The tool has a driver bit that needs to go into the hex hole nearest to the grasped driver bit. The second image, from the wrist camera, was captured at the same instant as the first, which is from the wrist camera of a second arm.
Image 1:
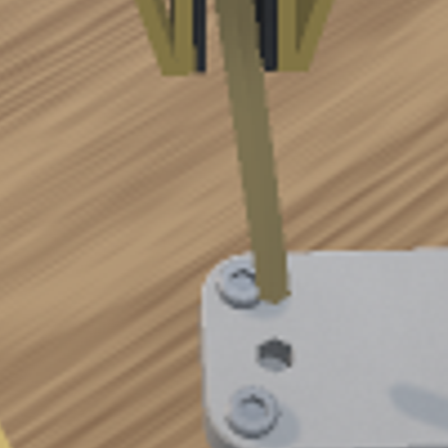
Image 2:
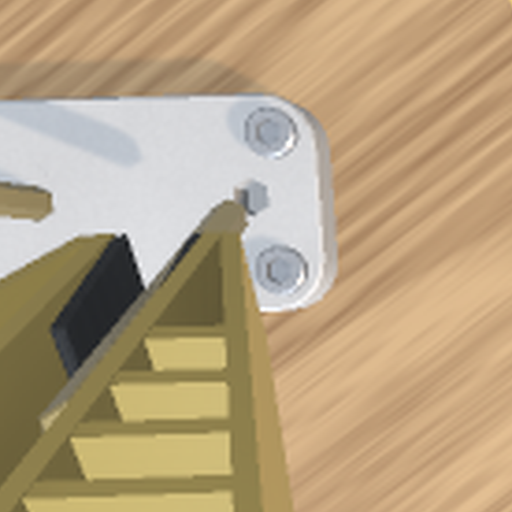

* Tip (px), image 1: (274, 292)
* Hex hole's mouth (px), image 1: (275, 355)
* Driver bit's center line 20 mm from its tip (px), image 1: (258, 170)
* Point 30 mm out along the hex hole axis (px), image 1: (305, 235)
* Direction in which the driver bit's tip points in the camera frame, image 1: [0.19, 0.75, 0.63]
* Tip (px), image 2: (230, 216)
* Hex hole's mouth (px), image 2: (251, 197)
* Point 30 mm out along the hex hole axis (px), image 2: (153, 179)
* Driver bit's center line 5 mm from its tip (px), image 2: (223, 225)
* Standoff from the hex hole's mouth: 0.011 m
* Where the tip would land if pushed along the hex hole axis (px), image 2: (261, 220)
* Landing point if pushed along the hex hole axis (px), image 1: (264, 333)
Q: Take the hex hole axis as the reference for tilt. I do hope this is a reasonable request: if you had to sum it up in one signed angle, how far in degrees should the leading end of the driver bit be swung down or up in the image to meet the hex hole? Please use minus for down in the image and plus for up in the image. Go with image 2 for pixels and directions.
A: -14°
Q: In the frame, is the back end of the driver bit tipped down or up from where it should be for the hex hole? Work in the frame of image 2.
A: down
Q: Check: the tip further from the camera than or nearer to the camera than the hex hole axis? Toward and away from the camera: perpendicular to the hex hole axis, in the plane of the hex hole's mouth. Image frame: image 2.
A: Nearer
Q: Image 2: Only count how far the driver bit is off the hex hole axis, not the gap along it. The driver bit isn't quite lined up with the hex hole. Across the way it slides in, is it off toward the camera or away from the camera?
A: toward
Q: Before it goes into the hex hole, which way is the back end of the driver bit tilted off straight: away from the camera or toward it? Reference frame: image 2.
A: The back end is tilted 13° toward the camera.
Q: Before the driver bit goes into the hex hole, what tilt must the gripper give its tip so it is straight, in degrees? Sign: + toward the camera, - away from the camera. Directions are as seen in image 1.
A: -13°
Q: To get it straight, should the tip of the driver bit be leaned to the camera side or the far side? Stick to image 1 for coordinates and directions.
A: Lean it 13° to the far side.
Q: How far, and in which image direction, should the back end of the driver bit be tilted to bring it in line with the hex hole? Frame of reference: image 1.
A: 14° to the right
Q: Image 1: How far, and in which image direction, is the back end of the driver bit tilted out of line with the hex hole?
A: 14° to the left
